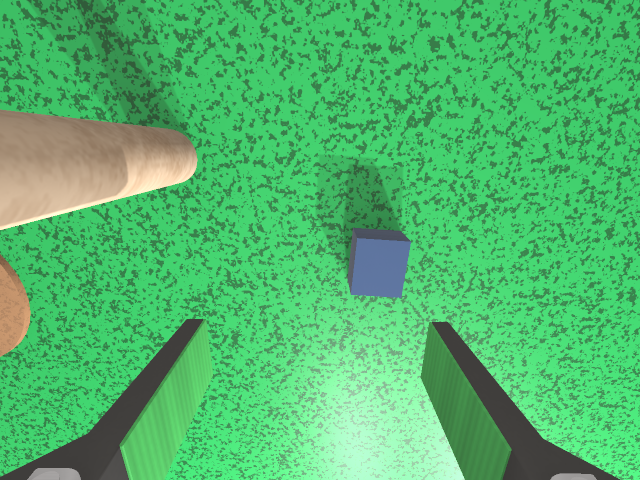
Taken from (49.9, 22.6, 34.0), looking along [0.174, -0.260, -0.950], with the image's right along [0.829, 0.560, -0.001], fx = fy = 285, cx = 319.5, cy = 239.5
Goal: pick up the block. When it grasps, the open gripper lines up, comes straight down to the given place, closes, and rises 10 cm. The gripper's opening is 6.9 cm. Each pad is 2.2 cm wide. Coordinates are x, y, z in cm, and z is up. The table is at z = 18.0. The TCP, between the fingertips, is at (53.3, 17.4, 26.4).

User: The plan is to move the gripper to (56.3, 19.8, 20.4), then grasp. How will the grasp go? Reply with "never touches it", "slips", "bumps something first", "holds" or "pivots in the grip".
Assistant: never touches it
